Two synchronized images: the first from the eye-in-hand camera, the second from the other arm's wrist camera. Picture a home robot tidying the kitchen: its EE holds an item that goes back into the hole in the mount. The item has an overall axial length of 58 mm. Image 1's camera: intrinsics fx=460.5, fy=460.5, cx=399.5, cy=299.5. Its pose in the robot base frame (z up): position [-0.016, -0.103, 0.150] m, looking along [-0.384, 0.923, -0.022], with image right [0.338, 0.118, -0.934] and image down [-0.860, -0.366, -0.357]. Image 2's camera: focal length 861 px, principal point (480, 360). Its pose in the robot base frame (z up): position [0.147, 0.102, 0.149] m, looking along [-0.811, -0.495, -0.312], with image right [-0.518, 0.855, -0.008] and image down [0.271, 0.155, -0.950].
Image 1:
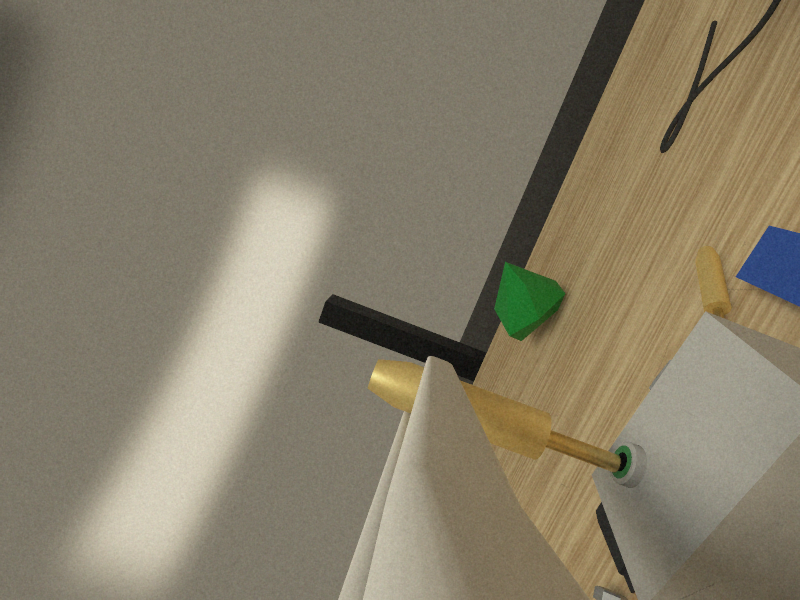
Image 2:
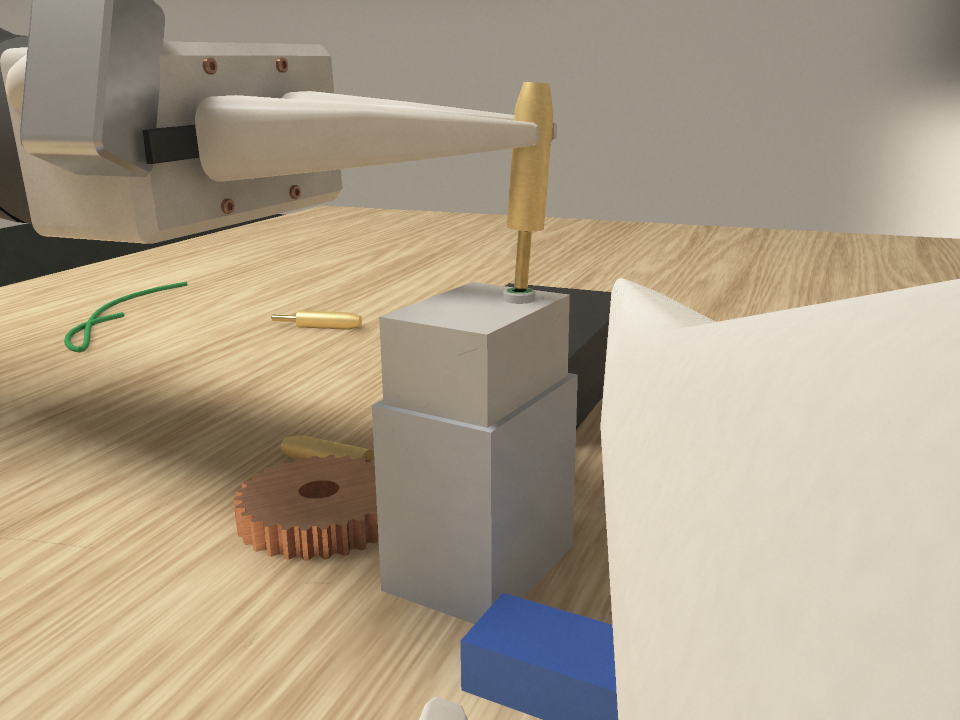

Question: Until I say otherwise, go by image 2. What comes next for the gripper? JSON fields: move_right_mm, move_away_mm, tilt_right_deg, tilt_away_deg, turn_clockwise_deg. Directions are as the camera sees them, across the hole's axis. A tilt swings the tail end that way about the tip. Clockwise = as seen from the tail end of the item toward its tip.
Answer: {"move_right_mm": -0.4, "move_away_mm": -0.8, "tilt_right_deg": -4, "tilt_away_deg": -1, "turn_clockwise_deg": 0}

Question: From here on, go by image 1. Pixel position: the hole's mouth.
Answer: (621, 461)

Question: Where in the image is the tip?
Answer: (618, 464)

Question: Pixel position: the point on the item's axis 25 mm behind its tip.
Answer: (510, 424)

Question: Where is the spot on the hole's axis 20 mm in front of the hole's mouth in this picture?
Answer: (537, 430)

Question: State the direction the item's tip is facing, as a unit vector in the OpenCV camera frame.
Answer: [0.94, 0.34, -0.04]

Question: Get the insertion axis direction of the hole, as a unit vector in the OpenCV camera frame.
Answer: [0.93, 0.36, 0.02]

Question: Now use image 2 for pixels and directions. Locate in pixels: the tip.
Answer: (520, 289)

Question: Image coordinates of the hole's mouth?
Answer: (519, 290)

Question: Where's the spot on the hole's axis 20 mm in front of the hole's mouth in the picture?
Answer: (519, 222)

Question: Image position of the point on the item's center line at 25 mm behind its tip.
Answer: (527, 203)

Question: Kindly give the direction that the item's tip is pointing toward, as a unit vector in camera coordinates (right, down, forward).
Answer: [-0.06, 0.95, 0.30]

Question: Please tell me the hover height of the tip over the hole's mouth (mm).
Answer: 0.2 mm

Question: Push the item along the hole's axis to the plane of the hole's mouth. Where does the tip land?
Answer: (520, 289)

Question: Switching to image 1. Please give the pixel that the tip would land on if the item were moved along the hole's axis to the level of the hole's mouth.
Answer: (619, 464)
